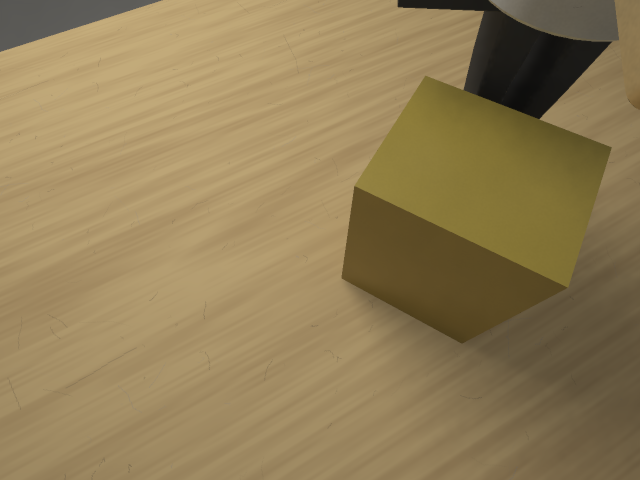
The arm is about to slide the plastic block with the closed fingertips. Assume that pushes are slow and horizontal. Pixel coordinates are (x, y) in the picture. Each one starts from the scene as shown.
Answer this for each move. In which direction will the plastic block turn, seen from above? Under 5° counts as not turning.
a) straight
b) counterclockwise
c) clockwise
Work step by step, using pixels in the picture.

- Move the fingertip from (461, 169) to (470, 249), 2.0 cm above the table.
Center of mass: (446, 227)
Looking along the push, its line passes 2.1 cm left of the center of mass.
Pushing on the left turns it clockwise.
Answer: c

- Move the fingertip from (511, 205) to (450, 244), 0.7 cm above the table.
Center of mass: (446, 227)
The line of the push goes through the center of mass.
That leaves almost no lever to turn it.
Answer: a

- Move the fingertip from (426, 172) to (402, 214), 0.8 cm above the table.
Center of mass: (446, 227)
Looking along the push, its line passes 2.3 cm right of the center of mass.
Pushing on the right turns it counterclockwise.
Answer: b
